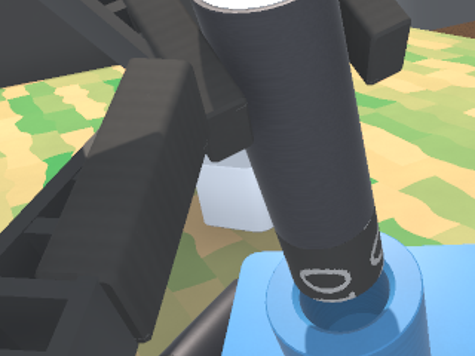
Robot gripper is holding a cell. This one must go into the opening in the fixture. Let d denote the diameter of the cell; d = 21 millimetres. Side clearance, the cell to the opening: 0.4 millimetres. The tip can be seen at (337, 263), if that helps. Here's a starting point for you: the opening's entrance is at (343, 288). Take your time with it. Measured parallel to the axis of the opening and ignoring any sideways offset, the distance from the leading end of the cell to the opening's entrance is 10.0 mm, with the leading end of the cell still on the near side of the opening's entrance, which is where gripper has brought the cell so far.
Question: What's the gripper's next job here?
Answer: It's lined up and straight, so slide it straight in.
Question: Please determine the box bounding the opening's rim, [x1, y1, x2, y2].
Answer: [298, 251, 389, 328]
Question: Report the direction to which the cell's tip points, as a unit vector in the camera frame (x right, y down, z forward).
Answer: [0.11, 0.66, 0.74]
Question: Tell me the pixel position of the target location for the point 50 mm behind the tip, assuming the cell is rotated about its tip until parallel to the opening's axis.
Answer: (289, 85)
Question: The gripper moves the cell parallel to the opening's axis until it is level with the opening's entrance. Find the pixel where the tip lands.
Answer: (344, 288)
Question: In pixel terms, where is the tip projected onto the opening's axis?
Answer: (336, 263)
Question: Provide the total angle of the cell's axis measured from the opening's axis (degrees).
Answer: 0°
